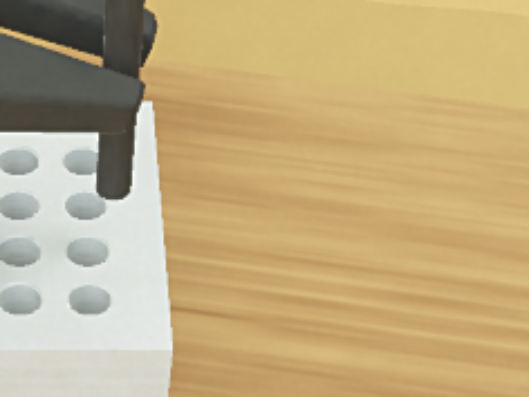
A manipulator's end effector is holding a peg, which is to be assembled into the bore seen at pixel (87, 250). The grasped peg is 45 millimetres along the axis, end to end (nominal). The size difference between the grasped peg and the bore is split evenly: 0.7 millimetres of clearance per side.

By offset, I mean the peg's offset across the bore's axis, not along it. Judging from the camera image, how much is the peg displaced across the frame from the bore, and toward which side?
4.0 mm toward the right
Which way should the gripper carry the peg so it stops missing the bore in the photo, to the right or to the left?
It should carry it to the left.
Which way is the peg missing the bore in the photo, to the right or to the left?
It's missing it to the right.
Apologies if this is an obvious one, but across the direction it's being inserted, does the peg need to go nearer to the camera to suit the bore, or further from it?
nearer
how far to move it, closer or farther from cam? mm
closer, 4.1 mm
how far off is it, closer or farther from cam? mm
farther, 4.1 mm
